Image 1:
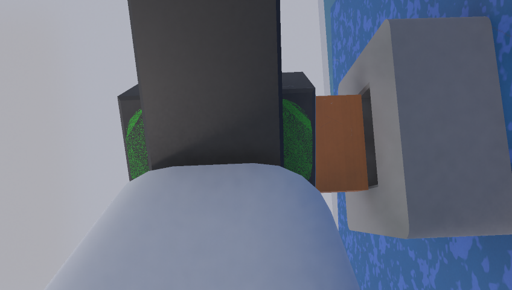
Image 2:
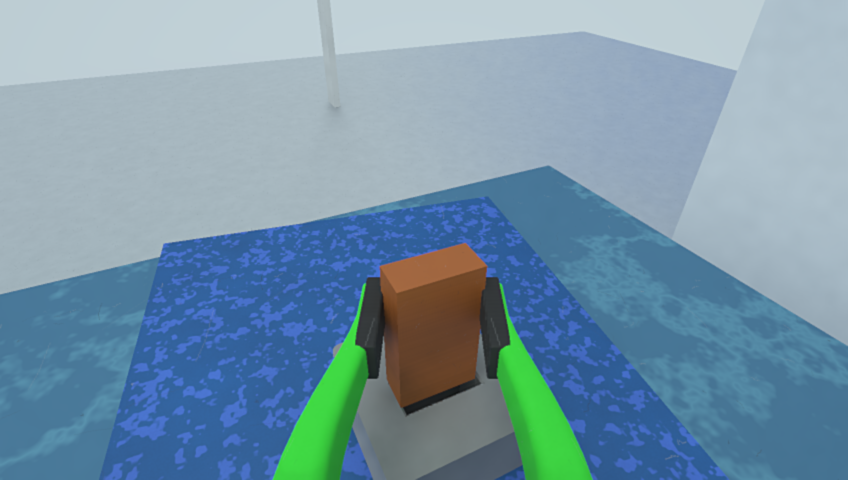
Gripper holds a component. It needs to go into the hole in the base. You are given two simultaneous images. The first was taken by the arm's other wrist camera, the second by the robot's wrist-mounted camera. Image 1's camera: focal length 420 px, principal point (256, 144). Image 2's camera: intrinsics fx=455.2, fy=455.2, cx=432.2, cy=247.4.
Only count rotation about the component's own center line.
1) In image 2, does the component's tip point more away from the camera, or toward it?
away

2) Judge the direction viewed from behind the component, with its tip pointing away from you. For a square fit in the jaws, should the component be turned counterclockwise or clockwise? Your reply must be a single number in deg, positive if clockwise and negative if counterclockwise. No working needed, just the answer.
26
